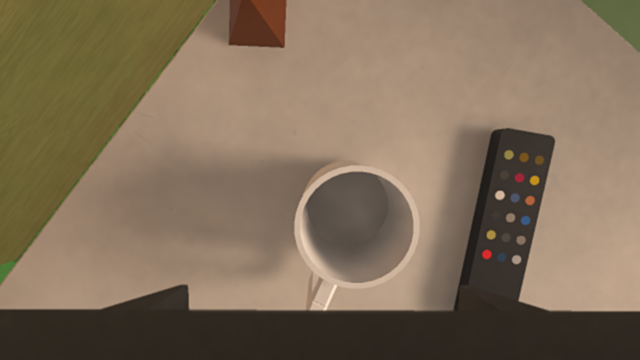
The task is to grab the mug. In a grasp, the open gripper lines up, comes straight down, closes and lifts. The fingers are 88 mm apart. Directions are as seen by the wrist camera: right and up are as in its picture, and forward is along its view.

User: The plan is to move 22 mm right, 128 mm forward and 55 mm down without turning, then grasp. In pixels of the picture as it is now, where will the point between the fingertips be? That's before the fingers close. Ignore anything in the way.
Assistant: [353, 320]

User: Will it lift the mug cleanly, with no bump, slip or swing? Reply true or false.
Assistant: false
